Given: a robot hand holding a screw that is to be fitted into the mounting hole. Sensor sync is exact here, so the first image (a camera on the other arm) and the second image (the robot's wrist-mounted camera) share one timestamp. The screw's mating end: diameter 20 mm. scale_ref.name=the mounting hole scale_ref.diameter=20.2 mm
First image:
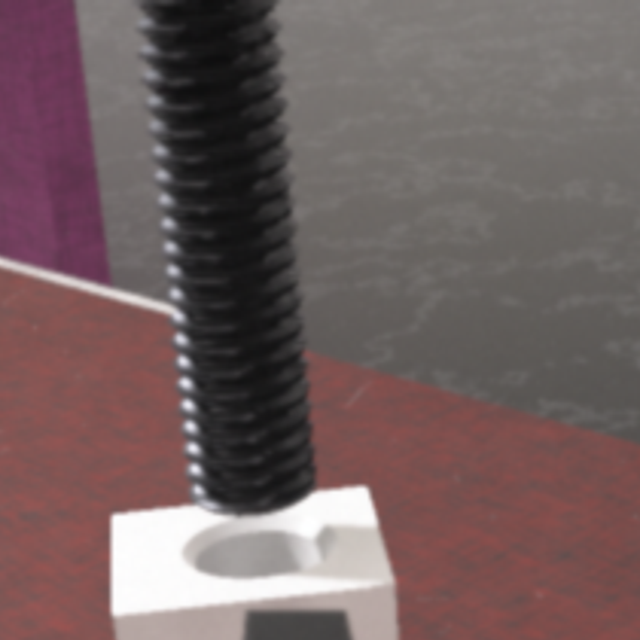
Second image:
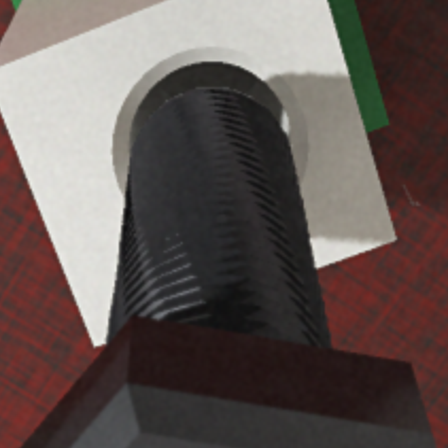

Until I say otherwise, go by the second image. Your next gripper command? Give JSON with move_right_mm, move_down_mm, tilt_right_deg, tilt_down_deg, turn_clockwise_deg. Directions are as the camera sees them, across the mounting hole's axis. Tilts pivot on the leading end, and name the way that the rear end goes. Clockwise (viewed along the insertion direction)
{"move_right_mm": 0.0, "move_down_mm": -0.1, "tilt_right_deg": 0, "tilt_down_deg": 0, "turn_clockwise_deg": 0}
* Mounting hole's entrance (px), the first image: (258, 545)
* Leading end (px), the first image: (253, 492)
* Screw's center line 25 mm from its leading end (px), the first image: (238, 332)
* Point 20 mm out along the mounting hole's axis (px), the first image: (246, 422)
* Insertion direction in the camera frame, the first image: [0.11, 0.86, 0.50]
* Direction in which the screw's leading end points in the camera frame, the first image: [0.11, 0.86, 0.50]
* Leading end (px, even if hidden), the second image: (210, 170)
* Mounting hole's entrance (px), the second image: (209, 151)
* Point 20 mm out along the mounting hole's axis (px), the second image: (211, 194)
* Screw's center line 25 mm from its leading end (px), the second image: (212, 232)
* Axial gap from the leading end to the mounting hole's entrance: 8.8 mm
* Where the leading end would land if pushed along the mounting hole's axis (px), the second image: (210, 152)
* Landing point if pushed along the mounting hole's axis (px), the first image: (258, 546)
